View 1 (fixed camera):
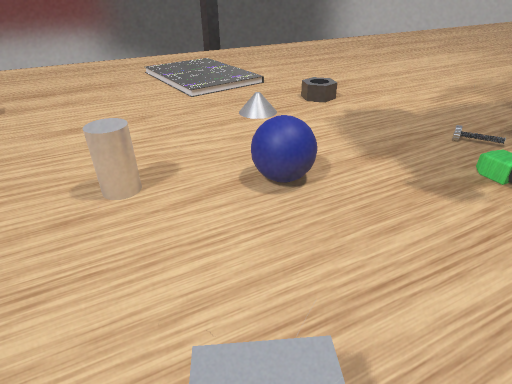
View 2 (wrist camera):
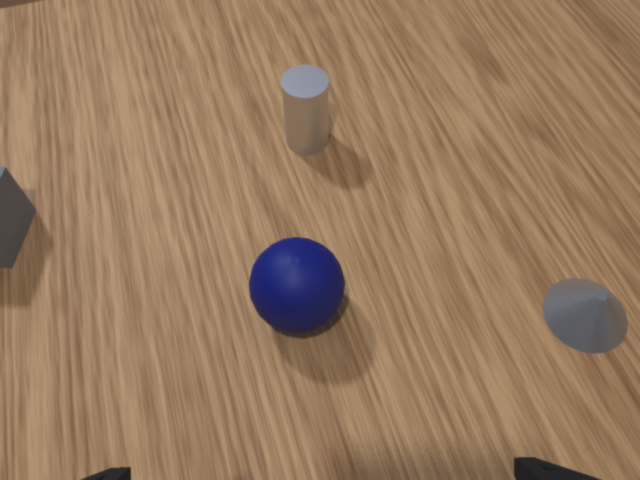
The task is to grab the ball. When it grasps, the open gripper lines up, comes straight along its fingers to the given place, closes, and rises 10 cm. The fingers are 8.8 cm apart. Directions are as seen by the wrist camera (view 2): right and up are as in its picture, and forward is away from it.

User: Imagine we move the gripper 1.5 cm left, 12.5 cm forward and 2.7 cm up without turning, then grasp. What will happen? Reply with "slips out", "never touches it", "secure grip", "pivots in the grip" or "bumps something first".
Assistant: never touches it

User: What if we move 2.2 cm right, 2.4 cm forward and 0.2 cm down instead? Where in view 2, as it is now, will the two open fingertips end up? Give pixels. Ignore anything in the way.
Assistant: (242, 446) and (567, 438)

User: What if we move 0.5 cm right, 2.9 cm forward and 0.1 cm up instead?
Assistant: (181, 429) and (495, 421)

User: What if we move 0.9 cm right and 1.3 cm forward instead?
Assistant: (182, 455) and (531, 446)
